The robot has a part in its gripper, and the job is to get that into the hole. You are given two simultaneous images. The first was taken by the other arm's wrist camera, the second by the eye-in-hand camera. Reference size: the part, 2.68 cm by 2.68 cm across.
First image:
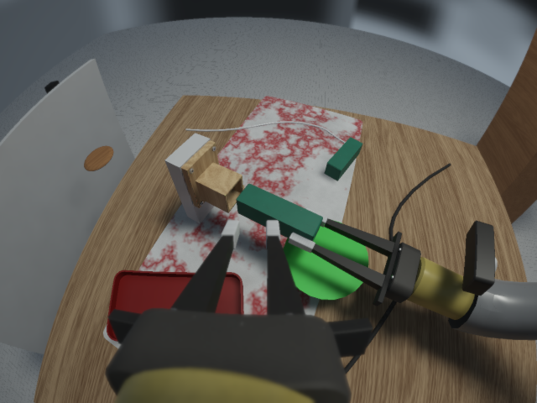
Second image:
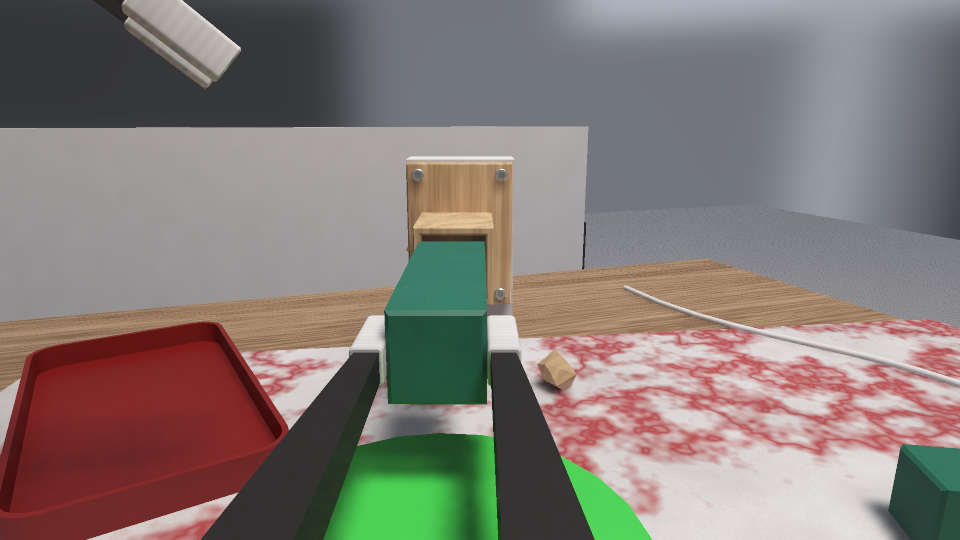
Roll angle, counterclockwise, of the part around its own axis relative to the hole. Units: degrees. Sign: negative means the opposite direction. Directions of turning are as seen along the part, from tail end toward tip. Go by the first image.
0.0

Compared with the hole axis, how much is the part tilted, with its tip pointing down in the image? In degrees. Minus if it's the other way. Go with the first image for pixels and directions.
-0.1

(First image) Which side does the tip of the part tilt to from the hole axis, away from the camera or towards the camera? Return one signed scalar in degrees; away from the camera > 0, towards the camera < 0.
0.1

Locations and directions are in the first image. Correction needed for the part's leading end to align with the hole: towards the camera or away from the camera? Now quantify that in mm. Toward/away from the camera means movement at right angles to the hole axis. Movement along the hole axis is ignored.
0 mm
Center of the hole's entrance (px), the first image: (235, 194)
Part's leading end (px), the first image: (242, 198)
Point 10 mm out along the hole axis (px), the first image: (242, 197)
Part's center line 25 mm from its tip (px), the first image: (261, 207)
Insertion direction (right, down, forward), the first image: [-0.87, -0.40, 0.27]
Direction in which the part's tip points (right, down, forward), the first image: [-0.87, -0.41, 0.28]
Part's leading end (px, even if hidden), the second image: (452, 272)
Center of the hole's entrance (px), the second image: (453, 267)
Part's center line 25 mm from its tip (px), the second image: (449, 289)
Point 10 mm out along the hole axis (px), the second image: (452, 272)
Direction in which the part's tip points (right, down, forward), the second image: [0.00, -0.25, 0.97]
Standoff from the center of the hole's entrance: 10 mm
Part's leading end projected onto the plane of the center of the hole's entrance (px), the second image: (453, 266)
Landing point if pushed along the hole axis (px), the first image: (235, 194)
